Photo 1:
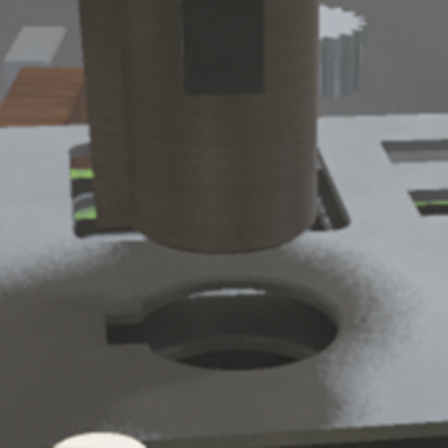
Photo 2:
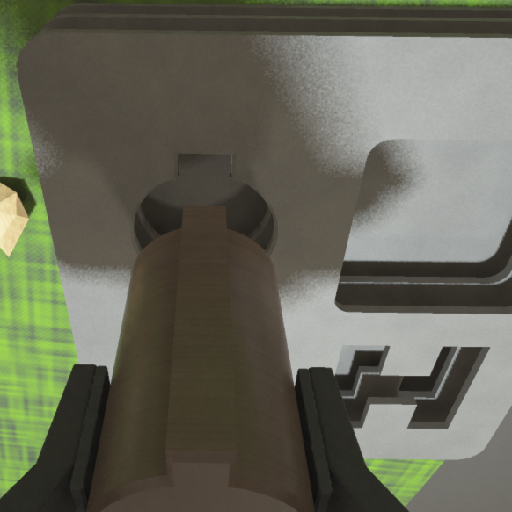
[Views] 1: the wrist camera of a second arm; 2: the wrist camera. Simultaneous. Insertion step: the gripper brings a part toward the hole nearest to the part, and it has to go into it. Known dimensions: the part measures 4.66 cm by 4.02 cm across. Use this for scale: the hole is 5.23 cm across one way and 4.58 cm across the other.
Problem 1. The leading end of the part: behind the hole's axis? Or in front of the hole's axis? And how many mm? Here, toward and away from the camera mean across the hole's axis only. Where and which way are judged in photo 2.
In front, 2.9 mm
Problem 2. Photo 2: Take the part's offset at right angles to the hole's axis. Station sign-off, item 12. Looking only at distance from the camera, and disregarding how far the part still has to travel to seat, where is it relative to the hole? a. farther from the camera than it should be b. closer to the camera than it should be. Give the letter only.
b
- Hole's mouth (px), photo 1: [237, 319]
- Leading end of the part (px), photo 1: [221, 218]
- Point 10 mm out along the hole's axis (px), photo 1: [236, 278]
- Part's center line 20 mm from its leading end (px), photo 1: [219, 124]
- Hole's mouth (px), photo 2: [203, 234]
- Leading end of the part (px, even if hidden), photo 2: [203, 279]
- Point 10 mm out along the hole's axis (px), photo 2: [203, 255]
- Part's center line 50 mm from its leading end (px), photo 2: [201, 460]
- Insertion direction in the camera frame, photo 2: [0.01, -0.56, 0.83]
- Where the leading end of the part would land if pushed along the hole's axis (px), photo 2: [204, 227]
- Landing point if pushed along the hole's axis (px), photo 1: [224, 320]
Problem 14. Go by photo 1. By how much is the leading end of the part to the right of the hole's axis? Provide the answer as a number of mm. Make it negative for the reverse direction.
-2.9
